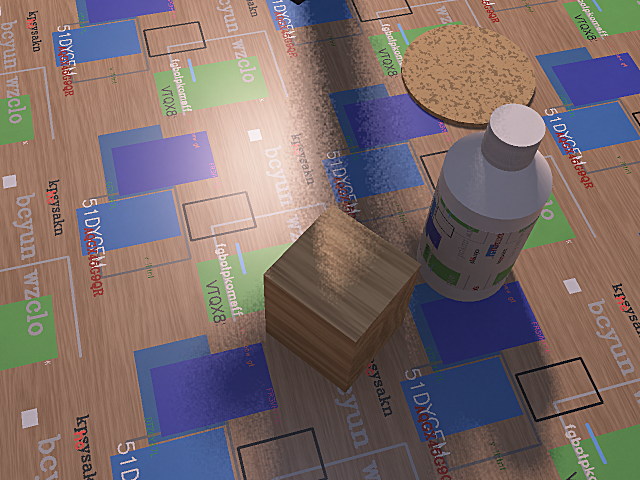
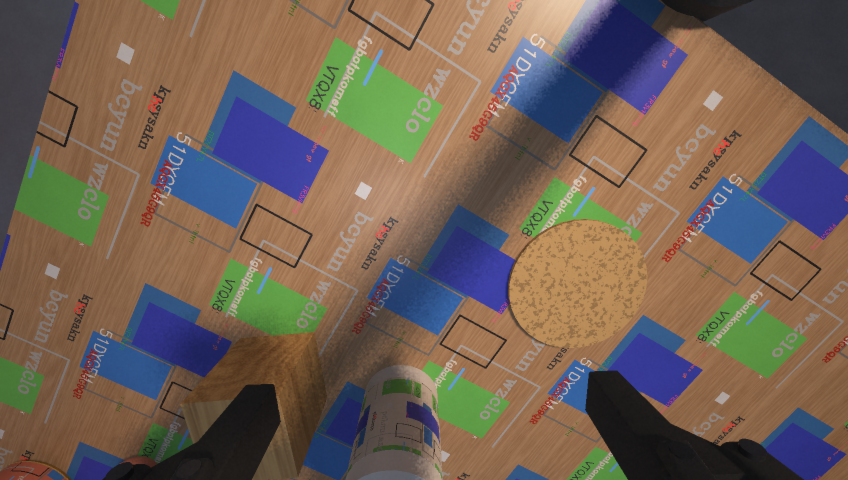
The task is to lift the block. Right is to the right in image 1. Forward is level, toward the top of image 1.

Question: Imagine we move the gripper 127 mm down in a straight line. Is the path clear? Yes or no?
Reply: Yes
